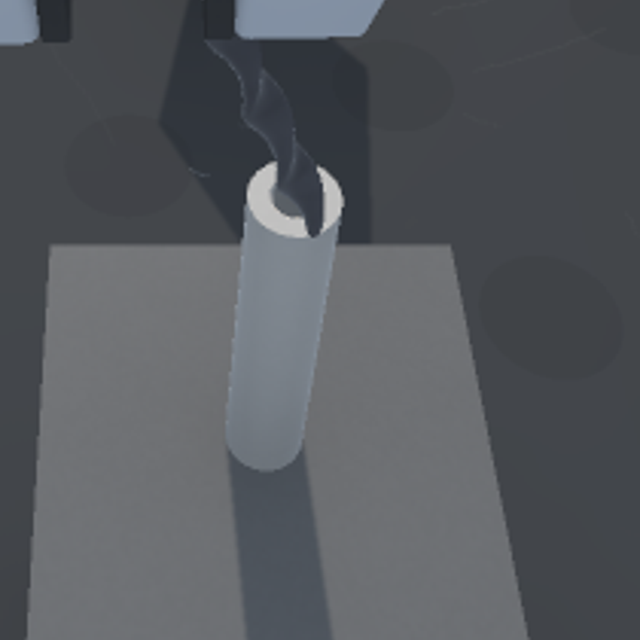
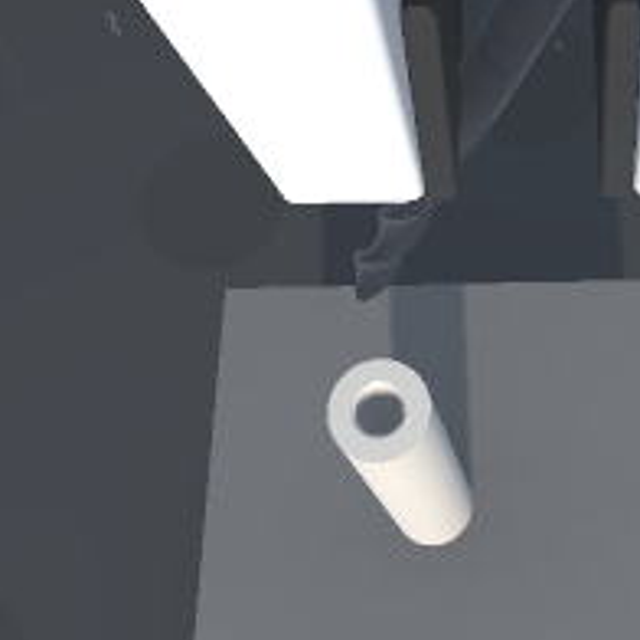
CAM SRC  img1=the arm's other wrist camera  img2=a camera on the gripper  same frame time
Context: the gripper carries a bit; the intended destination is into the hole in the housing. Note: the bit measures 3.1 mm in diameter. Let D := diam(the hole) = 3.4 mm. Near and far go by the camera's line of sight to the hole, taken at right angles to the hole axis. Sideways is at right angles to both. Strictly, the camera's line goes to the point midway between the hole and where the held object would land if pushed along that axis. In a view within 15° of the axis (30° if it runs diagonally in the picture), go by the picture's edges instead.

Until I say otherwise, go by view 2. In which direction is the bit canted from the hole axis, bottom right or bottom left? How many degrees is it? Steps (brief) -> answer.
Bottom at (365, 280)
30 mm back along its center line: (483, 81)
If it were straight, that would be at (276, 85)
The difference has a component of 186.9 px right
At about 20.23 px/mm, that's 186.9 / 20.23 = 9.2 mm
Its rear end leans asin(9.2 / 30) = 18° that way, so its bottom points left
So: 18° left
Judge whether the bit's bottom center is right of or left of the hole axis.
right
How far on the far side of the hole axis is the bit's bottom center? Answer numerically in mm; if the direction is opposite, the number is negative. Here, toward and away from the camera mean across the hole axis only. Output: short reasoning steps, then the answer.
View 2: bottom at (365, 280), hole at (379, 410)
View 1: bottom at (314, 218), hole at (294, 197)
Let g be the gap along the axis, d the offset away from view 2's camera, and s the offset to the right in view 2
s ≈ 3.1 mm
In view 2 it looks 7.8 mm out along the axis: 0.27 g + 0.96 d - 0.05 s = 7.8
In view 1 it looks -1.2 mm out along the axis: 0.61 g - 0.62 d - 0.5 s = -1.2
Solving: g = 7.0 mm, d = 6.3 mm
So: 6.3
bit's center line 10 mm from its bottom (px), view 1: (275, 133)
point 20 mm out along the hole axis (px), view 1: (319, 12)
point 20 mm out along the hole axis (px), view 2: (331, 326)
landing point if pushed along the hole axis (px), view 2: (379, 312)
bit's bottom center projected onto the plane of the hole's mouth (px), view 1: (305, 277)
